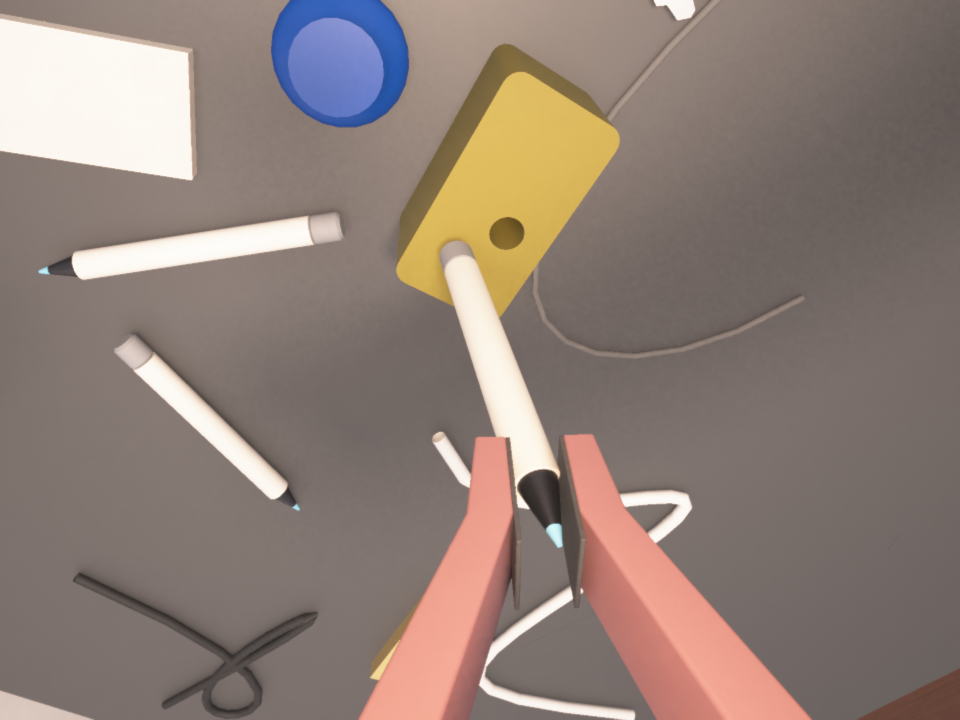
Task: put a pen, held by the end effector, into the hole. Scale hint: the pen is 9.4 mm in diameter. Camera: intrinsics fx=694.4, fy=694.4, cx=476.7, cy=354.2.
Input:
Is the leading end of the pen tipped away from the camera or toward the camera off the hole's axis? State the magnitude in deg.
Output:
5° toward

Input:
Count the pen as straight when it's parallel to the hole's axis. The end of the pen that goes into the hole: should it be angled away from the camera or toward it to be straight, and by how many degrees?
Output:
Away from the camera, 5°

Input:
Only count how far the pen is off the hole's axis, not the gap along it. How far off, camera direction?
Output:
1.8 mm too far from the camera.

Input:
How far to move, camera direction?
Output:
1.8 mm toward the camera.

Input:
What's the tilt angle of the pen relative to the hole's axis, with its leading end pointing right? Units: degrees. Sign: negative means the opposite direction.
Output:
-7

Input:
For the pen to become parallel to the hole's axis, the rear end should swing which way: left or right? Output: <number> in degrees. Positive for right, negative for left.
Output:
-7

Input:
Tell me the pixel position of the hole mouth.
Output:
[506, 233]

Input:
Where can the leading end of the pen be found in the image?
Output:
[455, 253]

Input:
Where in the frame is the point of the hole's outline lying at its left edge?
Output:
[489, 236]

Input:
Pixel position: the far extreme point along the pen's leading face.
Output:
[457, 265]

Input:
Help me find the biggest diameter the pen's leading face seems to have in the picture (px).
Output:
26

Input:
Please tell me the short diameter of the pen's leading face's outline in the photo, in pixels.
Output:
23

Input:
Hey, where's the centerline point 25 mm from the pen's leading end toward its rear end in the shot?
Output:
[472, 302]

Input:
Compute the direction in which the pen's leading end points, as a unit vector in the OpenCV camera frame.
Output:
[-0.20, -0.60, 0.77]

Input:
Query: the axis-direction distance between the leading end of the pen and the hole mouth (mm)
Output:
3.6

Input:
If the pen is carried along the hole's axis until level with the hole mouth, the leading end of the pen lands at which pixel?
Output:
[455, 248]

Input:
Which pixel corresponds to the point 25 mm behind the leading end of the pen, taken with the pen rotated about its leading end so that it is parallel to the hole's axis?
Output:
[459, 298]
